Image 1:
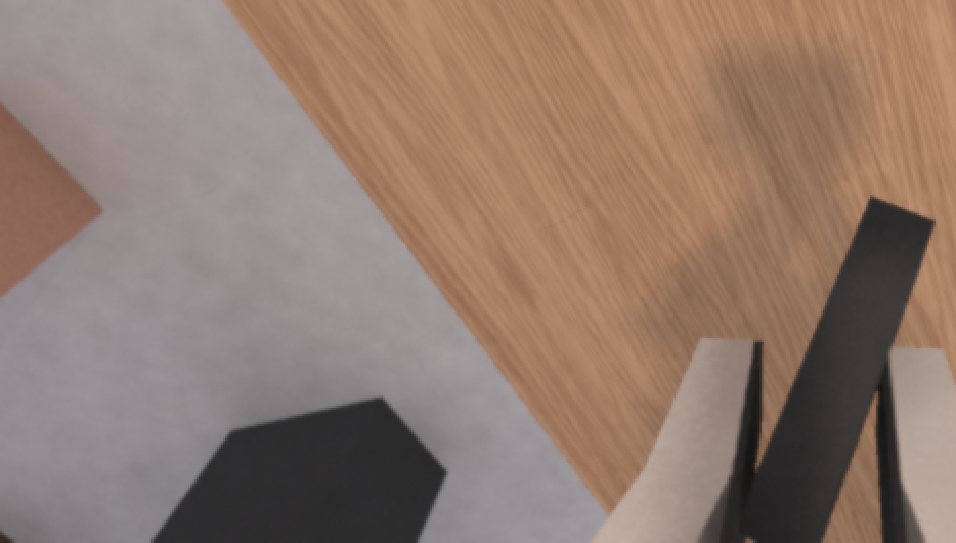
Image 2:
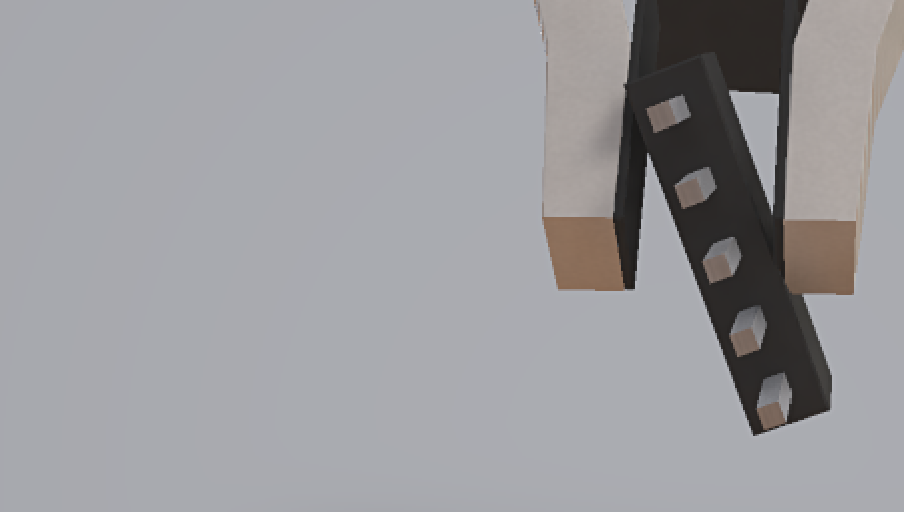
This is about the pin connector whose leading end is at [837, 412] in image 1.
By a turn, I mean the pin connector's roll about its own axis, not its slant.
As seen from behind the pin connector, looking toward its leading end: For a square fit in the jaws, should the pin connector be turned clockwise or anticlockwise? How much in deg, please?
21° anticlockwise
